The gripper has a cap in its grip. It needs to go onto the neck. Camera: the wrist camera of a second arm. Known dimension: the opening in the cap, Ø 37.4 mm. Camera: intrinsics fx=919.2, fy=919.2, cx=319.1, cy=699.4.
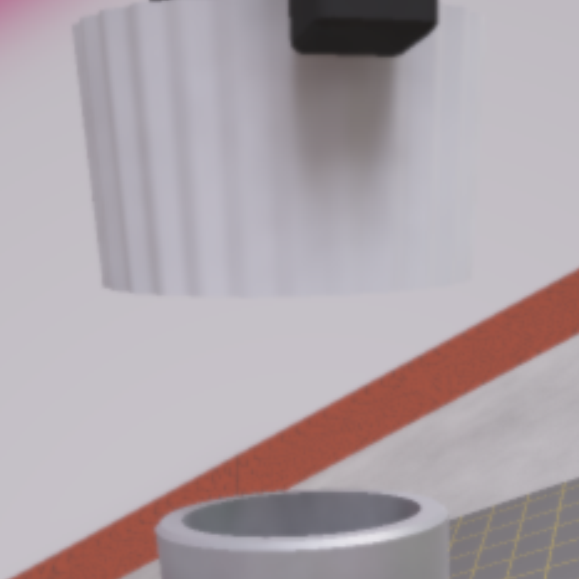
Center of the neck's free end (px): [301, 511]
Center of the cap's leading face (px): [287, 279]
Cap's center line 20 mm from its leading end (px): [281, 69]
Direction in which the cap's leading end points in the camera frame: [0.02, 0.88, 0.48]
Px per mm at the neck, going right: 8.2
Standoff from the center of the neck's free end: 26 mm
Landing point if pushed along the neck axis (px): [300, 507]
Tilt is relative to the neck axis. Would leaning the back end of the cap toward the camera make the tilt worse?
Yes
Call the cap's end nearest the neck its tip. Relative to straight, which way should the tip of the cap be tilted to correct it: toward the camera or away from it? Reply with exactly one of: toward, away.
toward
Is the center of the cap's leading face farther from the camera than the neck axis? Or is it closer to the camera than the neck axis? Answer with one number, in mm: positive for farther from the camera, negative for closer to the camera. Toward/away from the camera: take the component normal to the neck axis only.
3
